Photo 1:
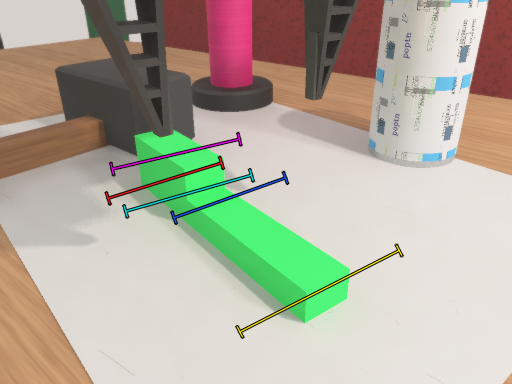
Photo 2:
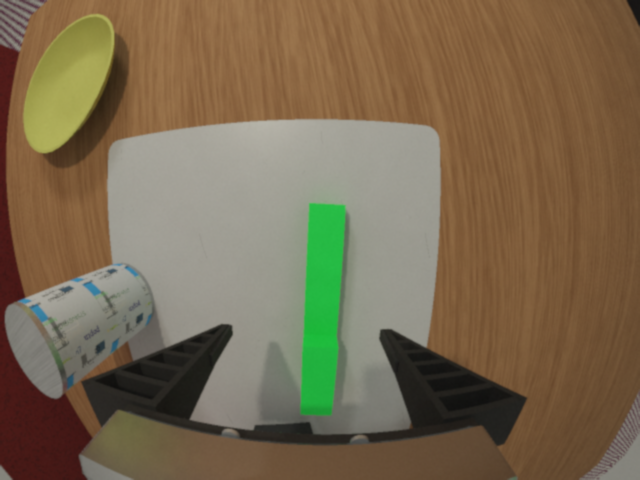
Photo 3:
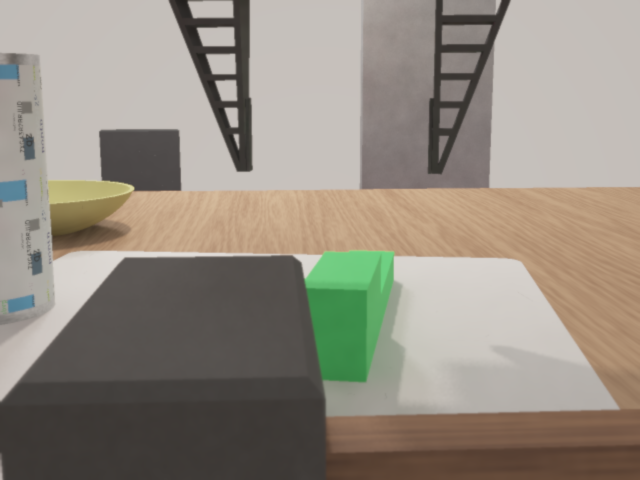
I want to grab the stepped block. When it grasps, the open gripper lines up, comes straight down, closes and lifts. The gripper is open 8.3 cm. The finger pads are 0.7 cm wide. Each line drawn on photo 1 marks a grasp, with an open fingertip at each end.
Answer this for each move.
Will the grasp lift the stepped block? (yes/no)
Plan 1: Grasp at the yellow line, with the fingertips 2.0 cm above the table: no
